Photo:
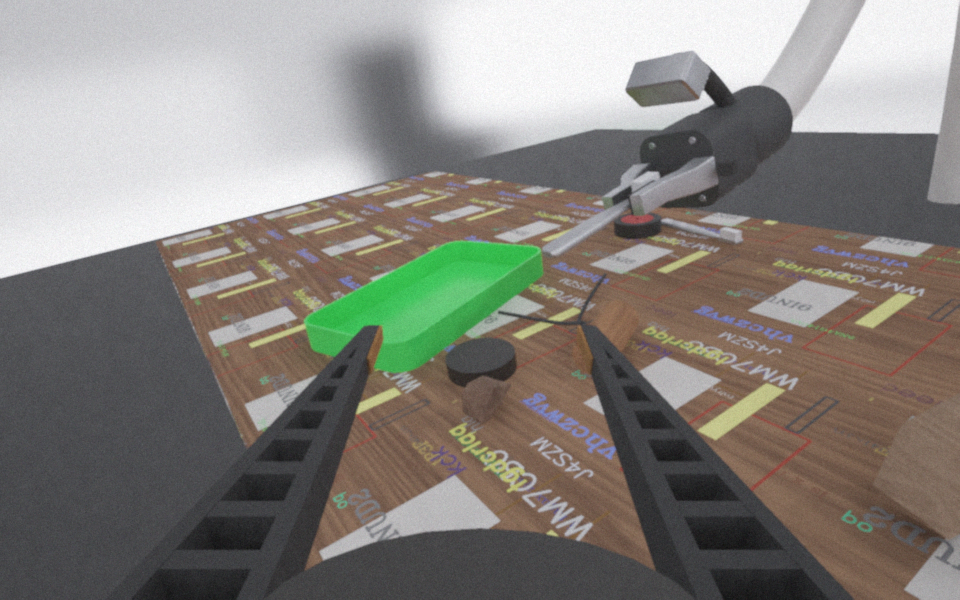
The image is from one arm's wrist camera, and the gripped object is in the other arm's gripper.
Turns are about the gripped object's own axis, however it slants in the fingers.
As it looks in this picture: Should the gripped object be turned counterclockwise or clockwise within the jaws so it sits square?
Counterclockwise
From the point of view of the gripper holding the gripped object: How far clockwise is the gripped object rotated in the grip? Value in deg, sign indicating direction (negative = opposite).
-8
